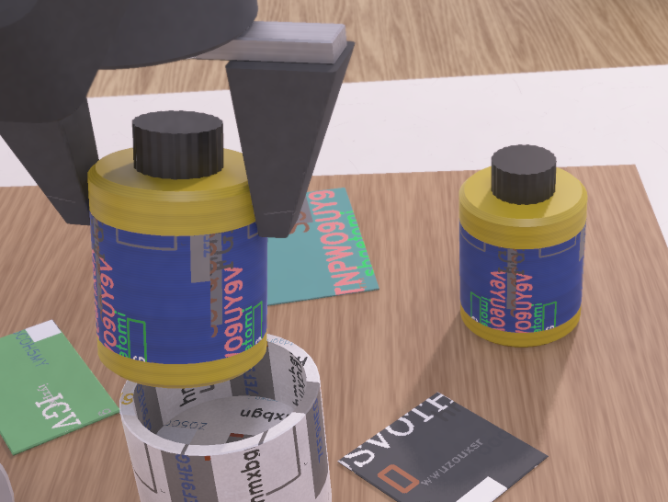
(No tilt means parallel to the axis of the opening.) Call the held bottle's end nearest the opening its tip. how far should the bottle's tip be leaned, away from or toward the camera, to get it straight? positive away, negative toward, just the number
+9°
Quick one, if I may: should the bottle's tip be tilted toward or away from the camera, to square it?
Away
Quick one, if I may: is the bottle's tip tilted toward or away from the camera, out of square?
Toward
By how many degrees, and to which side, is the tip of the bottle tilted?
8° to the left
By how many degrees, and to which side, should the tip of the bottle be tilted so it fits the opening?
8° to the right
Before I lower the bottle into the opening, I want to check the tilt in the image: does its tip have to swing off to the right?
Yes
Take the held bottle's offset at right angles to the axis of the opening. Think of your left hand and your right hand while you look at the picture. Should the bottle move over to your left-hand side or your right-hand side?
It should move over to the right-hand side.
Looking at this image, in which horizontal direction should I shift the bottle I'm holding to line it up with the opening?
To the right.
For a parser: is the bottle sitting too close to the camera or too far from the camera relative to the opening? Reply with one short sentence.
It is too far from the camera.
